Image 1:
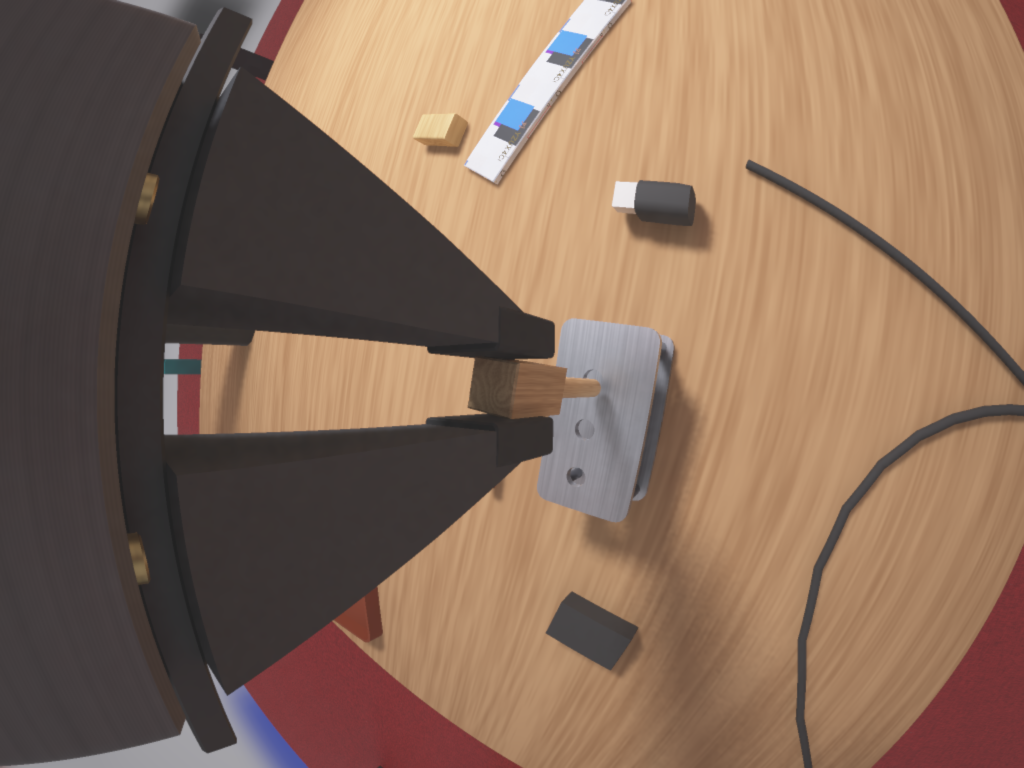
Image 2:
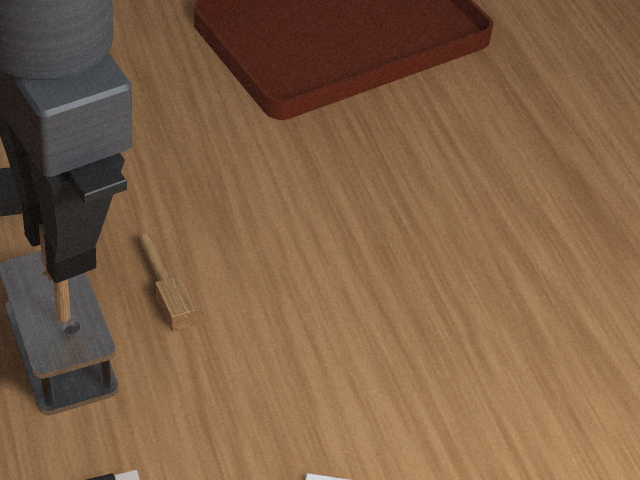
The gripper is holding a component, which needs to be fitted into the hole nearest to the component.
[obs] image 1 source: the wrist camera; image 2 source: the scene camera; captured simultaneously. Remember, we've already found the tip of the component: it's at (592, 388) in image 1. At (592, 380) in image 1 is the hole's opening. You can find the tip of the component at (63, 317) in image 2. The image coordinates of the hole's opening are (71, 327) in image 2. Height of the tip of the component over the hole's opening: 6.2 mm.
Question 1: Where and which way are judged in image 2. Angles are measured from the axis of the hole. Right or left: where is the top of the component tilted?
right
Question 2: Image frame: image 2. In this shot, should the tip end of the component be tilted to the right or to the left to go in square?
It should be tilted to the right.
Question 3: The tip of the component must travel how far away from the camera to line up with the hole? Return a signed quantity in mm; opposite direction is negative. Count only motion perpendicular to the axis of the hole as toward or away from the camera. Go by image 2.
-1.9
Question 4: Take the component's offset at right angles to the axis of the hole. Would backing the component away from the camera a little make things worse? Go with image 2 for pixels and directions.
Yes
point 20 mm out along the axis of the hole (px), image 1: (571, 380)
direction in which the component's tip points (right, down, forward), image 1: [0.57, 0.03, 0.82]
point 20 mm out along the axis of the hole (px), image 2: (68, 300)
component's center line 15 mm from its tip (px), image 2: (61, 297)
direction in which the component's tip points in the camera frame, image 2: [-0.10, 0.66, 0.75]
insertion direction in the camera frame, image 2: [-0.07, 0.67, 0.74]
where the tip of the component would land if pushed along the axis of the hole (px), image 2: (64, 325)
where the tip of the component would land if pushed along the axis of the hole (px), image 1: (598, 387)
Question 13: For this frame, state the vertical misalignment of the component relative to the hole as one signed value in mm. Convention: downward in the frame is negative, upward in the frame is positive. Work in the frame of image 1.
-3.0 mm
